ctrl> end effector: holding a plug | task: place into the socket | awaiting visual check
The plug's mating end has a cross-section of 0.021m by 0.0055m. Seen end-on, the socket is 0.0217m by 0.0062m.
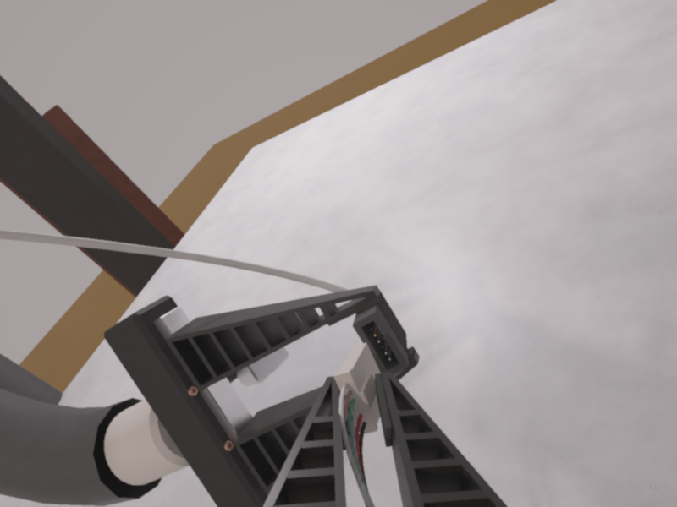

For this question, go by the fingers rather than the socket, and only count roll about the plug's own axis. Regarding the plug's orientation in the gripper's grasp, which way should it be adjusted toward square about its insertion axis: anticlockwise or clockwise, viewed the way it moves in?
Clockwise
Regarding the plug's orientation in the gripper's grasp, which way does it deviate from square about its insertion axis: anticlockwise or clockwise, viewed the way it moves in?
Anticlockwise
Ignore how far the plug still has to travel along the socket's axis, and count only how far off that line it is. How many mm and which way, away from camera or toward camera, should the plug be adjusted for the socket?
2.6 mm toward the camera.
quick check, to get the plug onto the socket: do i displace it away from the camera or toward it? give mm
toward the camera, 2.6 mm
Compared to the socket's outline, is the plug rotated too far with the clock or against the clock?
with
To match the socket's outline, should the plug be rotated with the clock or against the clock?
against
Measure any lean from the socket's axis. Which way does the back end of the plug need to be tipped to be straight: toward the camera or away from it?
The back end needs to be tipped toward the camera.
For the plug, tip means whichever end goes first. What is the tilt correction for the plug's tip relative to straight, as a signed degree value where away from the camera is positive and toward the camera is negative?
+6°
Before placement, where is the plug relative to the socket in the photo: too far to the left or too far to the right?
It's too far to the left.
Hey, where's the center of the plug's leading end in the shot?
x=371, y=368
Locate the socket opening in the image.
x=380, y=345
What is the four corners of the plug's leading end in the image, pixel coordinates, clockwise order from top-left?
x=353, y=346, x=366, y=342, x=389, y=390, x=376, y=394
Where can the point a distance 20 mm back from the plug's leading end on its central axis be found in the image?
x=358, y=396
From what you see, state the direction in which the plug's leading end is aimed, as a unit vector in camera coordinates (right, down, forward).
[0.29, -0.24, 0.93]
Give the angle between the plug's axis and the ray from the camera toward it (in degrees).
31 degrees
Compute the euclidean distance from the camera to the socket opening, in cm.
19.4 cm
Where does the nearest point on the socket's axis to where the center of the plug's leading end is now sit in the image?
x=378, y=362
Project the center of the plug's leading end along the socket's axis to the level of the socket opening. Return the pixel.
x=373, y=350
